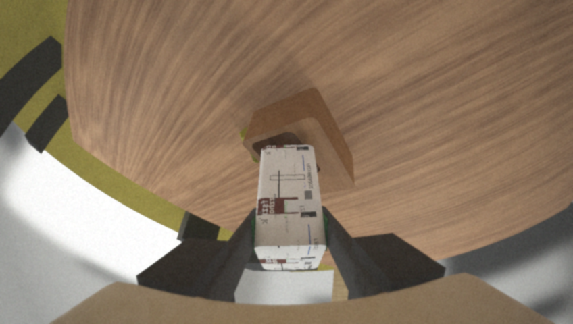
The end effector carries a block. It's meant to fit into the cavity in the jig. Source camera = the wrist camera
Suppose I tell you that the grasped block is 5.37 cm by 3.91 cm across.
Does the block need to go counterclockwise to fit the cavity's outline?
Yes
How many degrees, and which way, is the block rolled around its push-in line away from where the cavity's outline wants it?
29.1° clockwise.
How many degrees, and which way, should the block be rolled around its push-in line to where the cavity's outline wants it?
29.1° counterclockwise.
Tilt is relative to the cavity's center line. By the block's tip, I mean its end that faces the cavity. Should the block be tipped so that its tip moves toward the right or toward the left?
Its tip should move toward the right.
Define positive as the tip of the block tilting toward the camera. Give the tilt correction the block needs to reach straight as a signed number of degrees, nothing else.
5.8
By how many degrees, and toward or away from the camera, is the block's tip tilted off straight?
5.8 degrees, away from the camera.
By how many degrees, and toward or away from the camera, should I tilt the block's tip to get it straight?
5.8 degrees, toward the camera.
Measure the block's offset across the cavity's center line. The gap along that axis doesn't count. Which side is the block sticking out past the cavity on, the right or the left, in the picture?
right
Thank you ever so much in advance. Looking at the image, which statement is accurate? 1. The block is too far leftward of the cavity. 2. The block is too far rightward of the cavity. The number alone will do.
2
